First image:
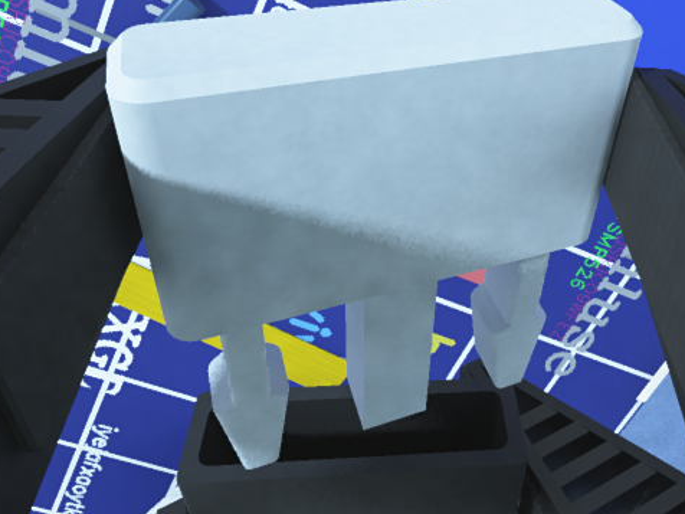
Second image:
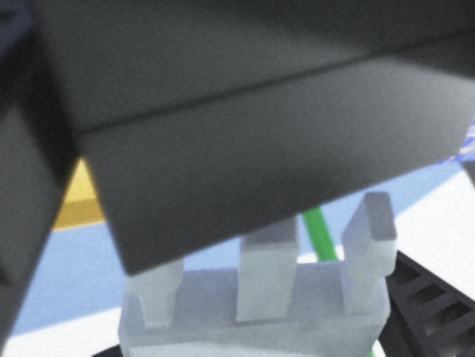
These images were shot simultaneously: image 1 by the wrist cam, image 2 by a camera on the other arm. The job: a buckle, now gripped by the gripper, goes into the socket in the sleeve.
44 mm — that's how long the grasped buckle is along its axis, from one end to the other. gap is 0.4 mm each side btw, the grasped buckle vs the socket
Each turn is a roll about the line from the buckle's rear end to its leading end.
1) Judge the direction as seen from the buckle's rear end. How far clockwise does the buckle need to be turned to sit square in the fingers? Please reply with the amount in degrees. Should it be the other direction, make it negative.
20
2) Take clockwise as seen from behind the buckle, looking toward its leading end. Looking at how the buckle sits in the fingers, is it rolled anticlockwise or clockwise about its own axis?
Anticlockwise
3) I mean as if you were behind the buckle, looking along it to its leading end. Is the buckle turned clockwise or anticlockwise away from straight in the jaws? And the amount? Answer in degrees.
Anticlockwise, 20°
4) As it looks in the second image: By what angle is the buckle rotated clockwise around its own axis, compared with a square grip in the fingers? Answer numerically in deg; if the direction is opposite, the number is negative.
20
